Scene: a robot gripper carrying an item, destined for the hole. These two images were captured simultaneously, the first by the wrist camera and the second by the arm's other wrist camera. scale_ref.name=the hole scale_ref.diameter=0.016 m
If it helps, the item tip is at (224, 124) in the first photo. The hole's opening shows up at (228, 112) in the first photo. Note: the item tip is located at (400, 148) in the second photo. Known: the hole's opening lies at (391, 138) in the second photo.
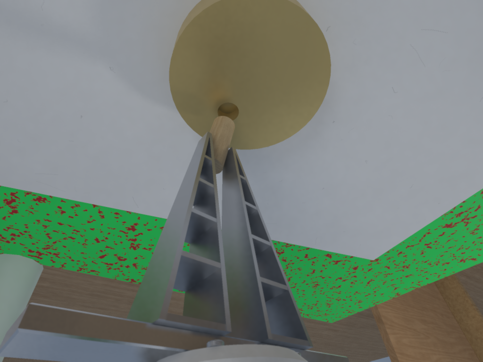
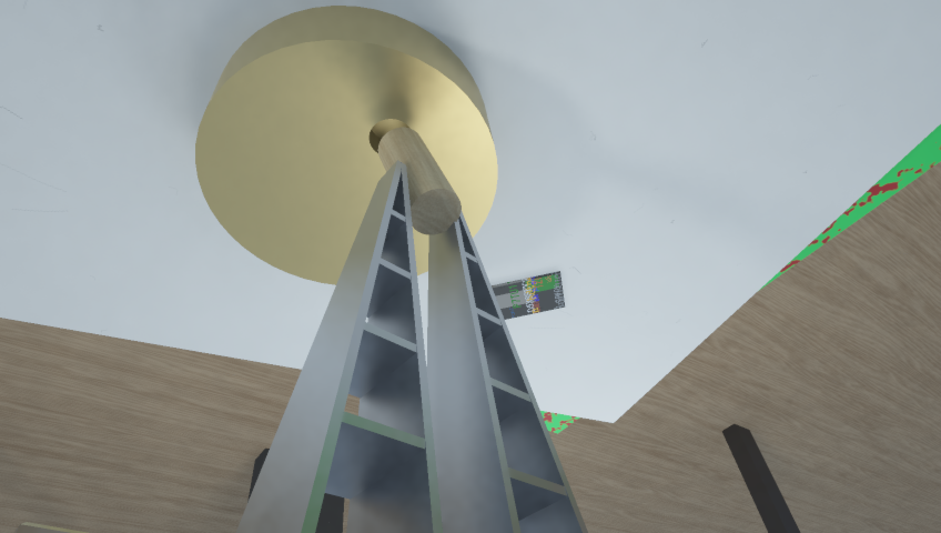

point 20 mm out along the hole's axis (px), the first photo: (229, 127)
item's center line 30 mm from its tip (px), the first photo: (214, 153)
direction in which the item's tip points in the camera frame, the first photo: [0.17, -0.76, 0.63]
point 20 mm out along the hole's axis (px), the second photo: (391, 170)
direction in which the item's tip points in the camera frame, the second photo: [-0.33, -0.60, 0.73]
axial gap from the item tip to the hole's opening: 12 mm
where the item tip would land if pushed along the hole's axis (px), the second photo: (400, 130)
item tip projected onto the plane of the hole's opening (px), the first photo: (223, 116)

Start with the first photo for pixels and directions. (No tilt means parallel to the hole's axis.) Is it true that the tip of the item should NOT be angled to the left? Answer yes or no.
no

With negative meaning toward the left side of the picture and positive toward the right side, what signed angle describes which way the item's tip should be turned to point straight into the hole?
-14°

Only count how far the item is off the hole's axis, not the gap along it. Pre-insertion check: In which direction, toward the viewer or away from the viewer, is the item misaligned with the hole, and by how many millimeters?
Away from the viewer, 3 mm

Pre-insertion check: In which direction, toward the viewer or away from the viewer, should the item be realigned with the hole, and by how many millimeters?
Toward the viewer, 3 mm

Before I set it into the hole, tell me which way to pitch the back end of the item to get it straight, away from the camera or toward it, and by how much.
Toward the camera by 5°

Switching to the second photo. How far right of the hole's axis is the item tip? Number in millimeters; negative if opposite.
3

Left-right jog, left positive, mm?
3 mm
